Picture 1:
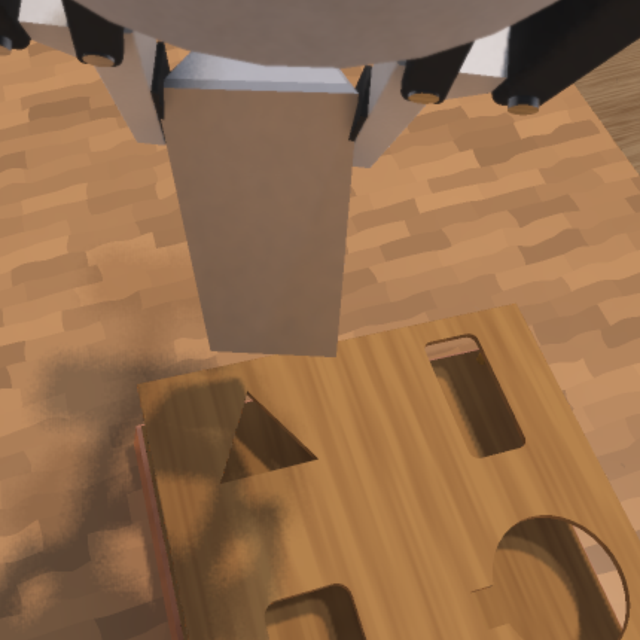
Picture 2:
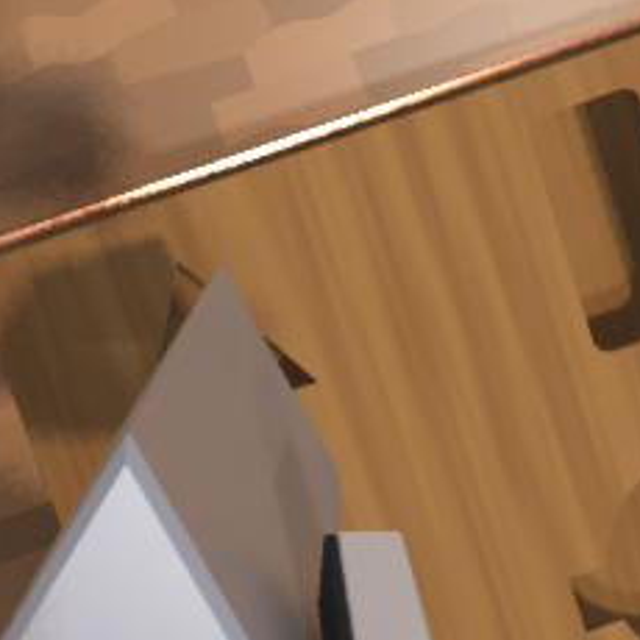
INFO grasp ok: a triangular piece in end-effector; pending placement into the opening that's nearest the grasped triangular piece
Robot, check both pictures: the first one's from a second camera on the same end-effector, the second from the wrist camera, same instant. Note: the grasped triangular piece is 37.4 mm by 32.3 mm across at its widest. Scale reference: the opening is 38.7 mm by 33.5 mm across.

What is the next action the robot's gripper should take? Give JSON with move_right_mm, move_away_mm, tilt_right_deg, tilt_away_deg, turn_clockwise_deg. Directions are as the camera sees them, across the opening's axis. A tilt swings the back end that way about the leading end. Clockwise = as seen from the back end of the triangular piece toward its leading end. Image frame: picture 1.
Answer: {"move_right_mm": 3.6, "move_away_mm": -6.0, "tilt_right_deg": 6, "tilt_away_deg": 3, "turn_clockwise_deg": -20}

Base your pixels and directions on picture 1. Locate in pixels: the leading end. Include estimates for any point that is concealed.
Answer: (275, 323)

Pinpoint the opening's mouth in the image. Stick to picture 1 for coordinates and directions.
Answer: (262, 443)

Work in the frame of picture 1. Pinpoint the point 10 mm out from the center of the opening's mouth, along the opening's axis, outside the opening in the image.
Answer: (264, 433)

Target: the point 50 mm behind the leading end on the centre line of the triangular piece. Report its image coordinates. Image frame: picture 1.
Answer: (270, 231)

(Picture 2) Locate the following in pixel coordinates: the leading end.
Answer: (219, 398)

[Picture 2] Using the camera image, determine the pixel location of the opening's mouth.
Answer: (213, 362)

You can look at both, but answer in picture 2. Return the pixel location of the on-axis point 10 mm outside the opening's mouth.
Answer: (215, 369)

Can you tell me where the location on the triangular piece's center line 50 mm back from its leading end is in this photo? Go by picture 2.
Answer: (191, 485)

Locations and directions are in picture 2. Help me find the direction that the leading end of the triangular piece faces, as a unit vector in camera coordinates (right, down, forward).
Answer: [0.06, -0.16, 0.99]

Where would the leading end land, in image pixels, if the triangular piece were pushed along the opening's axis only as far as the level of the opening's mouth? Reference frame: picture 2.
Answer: (200, 332)

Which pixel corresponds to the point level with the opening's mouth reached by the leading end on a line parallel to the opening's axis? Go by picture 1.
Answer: (256, 427)

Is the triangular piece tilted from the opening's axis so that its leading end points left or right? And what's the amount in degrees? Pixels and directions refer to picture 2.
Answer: right, 6.8 degrees

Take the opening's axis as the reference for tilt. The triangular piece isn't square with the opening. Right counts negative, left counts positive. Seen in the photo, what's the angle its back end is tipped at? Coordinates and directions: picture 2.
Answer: 6.8°
